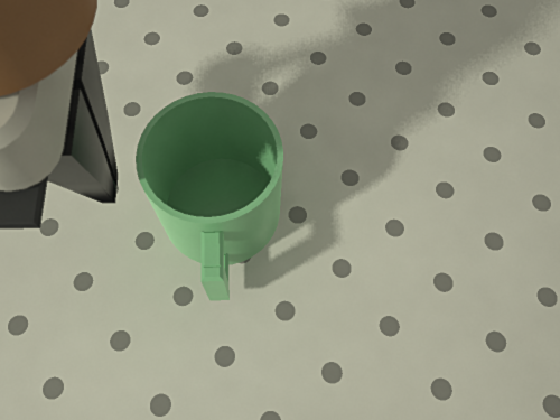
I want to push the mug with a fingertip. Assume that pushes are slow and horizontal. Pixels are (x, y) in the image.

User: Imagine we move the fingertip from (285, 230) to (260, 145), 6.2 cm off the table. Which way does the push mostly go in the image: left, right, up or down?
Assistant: up

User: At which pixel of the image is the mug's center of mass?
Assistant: (217, 197)

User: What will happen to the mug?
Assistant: It slides, and turns counterclockwise by about 35° (seen from above).
